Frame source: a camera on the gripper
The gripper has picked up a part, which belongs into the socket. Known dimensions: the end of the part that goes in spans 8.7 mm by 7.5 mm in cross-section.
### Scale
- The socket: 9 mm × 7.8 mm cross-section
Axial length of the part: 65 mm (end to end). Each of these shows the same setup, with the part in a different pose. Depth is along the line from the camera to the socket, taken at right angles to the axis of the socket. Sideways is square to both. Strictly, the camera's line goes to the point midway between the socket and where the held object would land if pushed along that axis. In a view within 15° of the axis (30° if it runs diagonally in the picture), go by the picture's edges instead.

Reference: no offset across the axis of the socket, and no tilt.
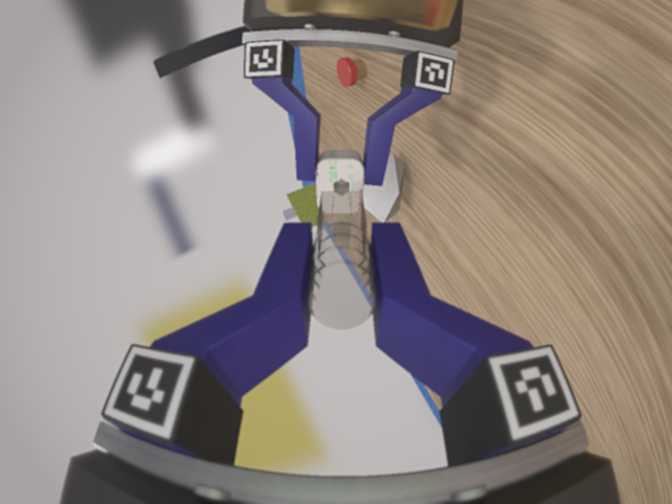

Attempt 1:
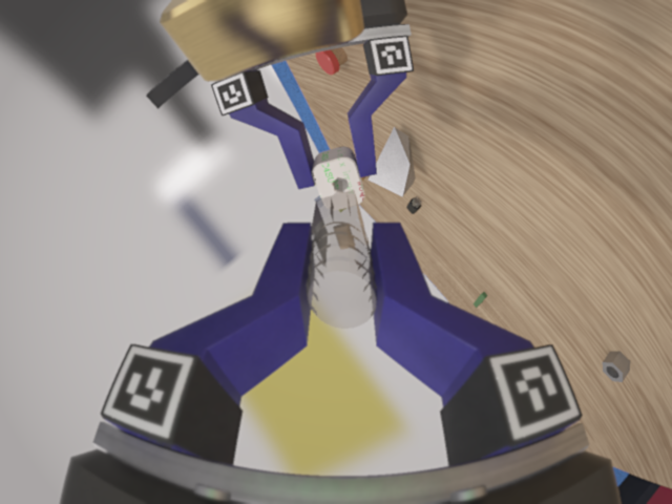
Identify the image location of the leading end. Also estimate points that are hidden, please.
[340, 198]
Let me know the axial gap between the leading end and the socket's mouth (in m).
0.016

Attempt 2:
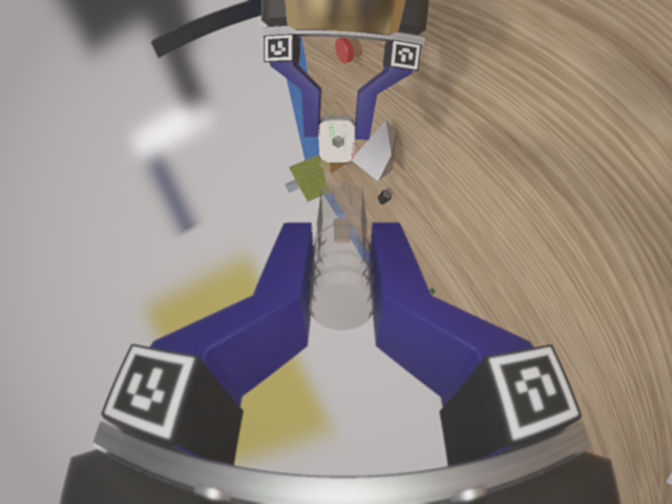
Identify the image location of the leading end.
[341, 188]
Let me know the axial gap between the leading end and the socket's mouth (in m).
0.059

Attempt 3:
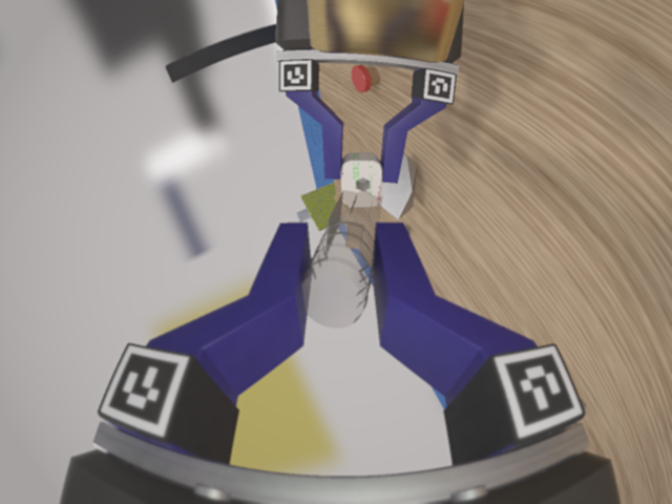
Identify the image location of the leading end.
[365, 197]
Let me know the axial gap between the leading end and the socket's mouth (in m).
0.030

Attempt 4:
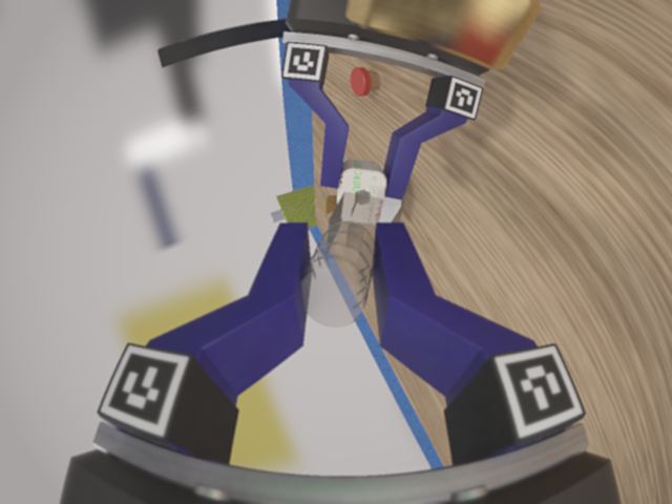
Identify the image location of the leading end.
[365, 200]
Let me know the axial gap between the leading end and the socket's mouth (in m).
0.010

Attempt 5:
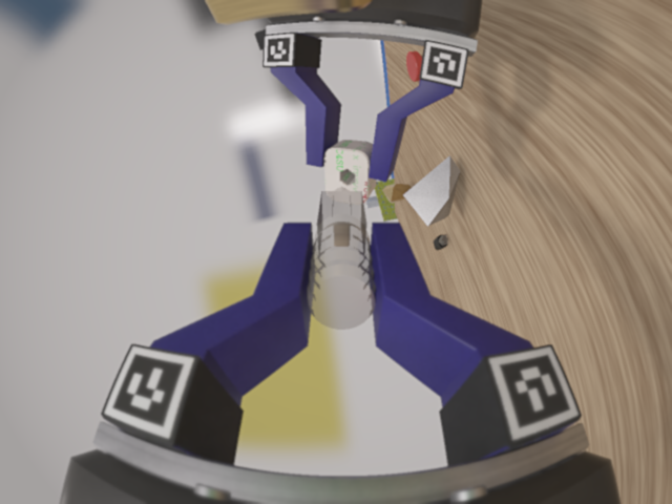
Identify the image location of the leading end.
[341, 194]
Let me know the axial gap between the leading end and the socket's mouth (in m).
0.011

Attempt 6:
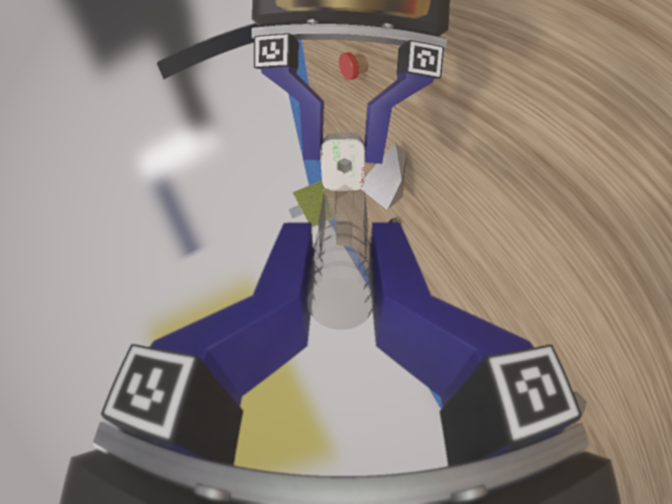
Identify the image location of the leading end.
[345, 193]
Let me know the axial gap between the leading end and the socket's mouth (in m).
0.023

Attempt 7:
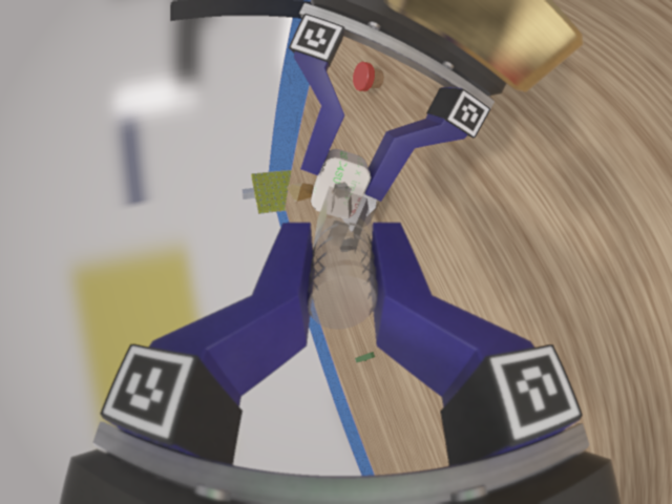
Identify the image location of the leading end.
[341, 194]
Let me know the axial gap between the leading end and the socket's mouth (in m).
0.004
